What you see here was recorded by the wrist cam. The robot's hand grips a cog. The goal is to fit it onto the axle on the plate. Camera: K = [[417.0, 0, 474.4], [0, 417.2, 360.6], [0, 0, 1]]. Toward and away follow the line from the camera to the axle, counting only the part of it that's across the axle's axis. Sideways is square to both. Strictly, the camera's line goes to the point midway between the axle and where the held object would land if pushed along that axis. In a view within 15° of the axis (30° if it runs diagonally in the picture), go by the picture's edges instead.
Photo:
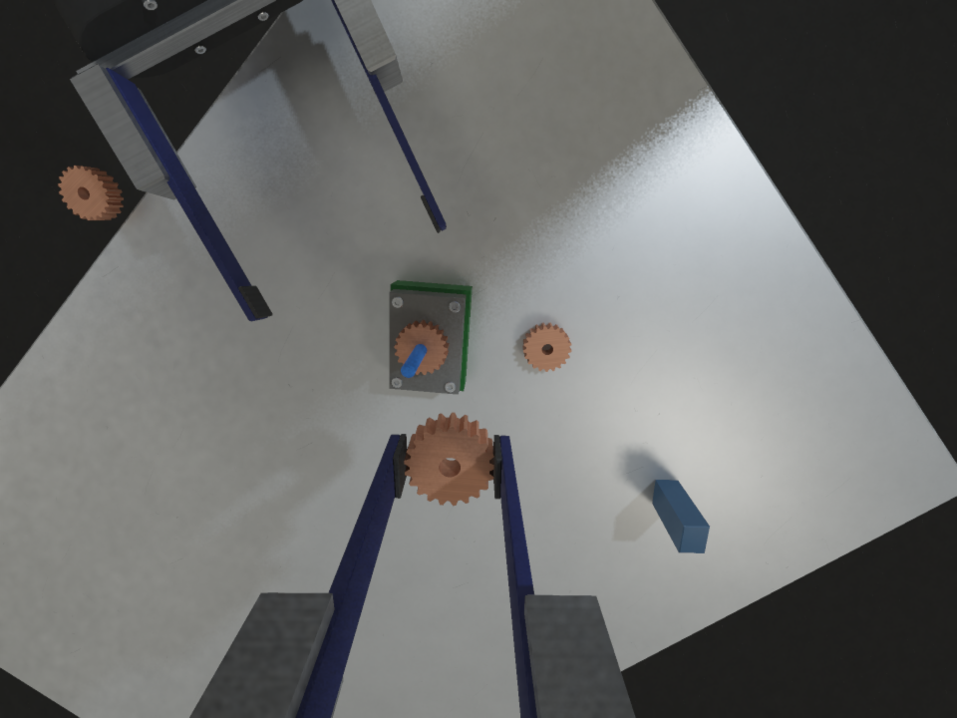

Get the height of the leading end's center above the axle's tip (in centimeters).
6.2 cm

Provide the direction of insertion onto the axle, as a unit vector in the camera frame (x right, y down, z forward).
[0.05, -0.32, 0.95]

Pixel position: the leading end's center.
(451, 451)

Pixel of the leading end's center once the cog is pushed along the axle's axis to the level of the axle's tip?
(464, 387)

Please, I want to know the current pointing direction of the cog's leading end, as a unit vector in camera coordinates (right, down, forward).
[0.00, -0.32, 0.95]

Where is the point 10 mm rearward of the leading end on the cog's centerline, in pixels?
(449, 466)

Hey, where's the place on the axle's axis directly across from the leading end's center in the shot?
(372, 429)

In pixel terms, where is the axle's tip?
(407, 371)
